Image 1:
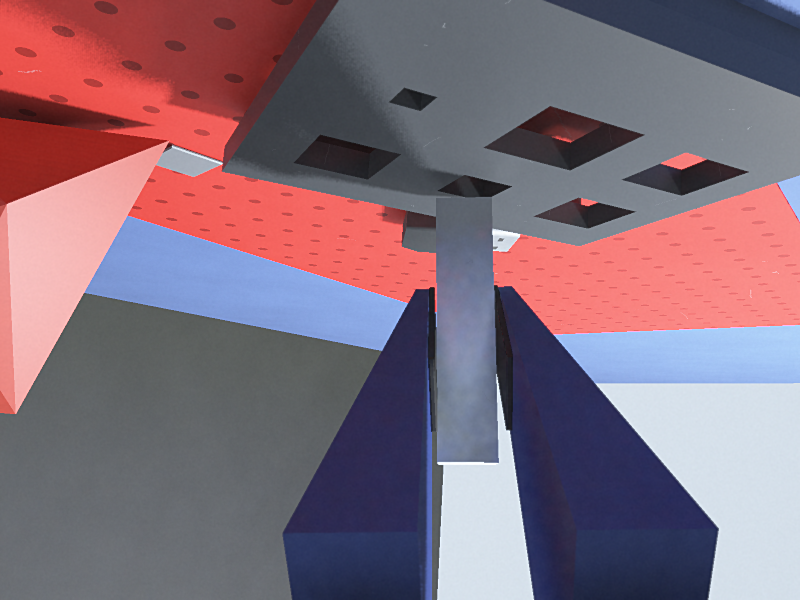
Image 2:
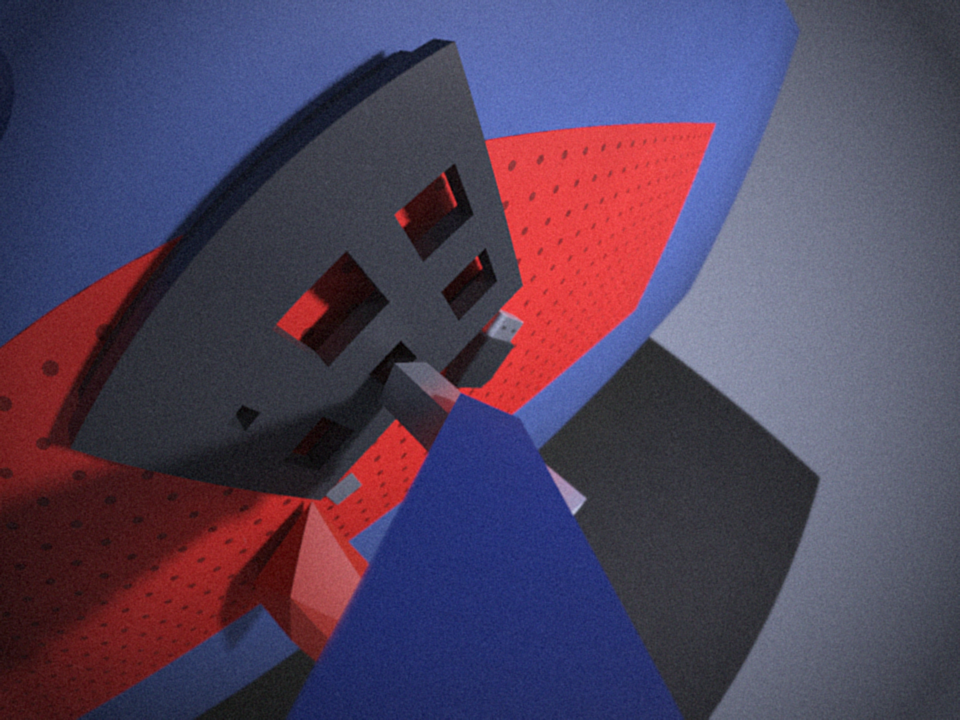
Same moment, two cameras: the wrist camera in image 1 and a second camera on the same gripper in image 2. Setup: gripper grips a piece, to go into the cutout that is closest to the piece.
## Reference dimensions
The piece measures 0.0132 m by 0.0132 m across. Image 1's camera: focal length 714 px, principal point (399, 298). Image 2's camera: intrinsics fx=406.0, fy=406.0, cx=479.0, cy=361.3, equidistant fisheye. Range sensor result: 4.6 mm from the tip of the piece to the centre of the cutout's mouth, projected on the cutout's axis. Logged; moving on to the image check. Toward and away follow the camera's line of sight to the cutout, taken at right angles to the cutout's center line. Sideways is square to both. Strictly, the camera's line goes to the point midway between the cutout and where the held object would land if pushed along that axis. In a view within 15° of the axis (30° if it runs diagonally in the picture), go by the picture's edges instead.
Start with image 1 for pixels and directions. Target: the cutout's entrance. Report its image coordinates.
(474, 188)
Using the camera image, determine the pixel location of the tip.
(463, 207)
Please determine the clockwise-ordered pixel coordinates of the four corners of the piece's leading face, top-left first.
(435, 198), (491, 196), (488, 217), (436, 218)
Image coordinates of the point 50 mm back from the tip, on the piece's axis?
(466, 412)
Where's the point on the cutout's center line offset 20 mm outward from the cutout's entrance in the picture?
(470, 267)
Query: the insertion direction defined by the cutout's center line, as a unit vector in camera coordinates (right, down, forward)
[0.06, -0.98, 0.19]
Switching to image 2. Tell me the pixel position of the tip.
(402, 381)
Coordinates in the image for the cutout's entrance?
(394, 365)
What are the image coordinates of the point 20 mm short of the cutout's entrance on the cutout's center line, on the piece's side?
(437, 408)
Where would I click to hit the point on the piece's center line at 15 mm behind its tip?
(435, 411)
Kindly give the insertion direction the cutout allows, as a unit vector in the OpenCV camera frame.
[-0.70, -0.59, 0.40]
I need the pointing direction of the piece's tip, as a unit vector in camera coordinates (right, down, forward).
[-0.69, -0.55, 0.47]
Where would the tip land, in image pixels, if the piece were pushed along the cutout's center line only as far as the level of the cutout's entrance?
(393, 371)
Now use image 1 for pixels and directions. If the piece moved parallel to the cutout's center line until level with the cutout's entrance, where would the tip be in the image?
(464, 190)
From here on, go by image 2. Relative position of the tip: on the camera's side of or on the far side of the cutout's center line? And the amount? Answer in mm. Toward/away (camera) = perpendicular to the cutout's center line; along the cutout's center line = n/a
Far side, 2.3 mm
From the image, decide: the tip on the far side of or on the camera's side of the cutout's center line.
Far side
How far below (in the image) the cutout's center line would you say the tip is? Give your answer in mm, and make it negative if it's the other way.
1.4
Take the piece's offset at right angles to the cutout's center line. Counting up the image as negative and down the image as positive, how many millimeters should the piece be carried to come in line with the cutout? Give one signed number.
-1.4 mm
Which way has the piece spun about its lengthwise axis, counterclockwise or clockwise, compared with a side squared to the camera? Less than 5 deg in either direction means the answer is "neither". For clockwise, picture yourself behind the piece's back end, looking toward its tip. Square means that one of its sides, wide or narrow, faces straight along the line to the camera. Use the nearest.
Counterclockwise
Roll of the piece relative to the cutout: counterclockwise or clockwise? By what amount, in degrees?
Counterclockwise, 29.8 deg
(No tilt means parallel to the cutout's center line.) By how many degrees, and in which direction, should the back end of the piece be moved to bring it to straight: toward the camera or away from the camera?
4.7°, away from the camera
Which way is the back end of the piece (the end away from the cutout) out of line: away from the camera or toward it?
Toward it
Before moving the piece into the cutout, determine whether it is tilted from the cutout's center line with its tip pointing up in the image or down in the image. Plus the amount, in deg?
Down, 0.9 deg
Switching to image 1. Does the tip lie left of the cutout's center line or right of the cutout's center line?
Left
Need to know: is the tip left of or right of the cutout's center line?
Left
